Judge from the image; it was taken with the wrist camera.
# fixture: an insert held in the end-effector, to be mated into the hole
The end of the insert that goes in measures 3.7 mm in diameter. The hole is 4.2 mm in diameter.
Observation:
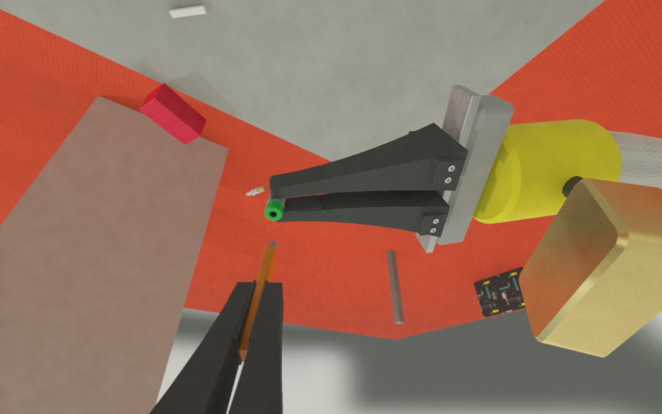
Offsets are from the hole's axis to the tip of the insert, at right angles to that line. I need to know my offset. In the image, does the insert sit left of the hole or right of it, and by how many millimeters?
Right of it, 3.8 mm

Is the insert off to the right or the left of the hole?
It's off to the right.
